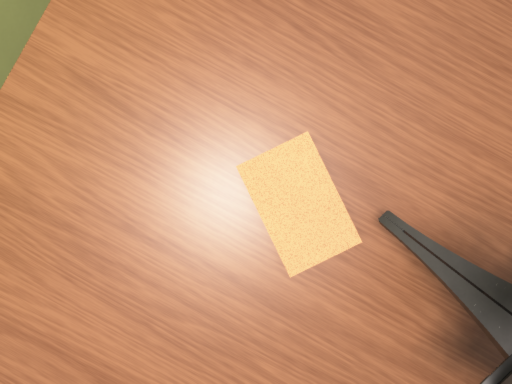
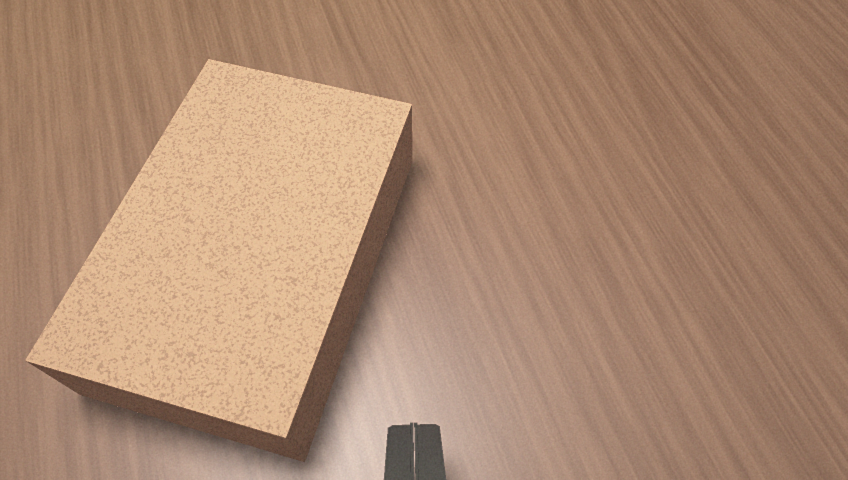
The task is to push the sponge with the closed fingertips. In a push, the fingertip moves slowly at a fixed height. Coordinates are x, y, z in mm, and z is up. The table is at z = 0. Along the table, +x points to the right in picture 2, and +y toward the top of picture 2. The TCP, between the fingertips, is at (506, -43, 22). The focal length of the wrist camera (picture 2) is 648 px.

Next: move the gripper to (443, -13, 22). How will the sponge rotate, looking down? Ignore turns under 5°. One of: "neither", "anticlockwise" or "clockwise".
clockwise
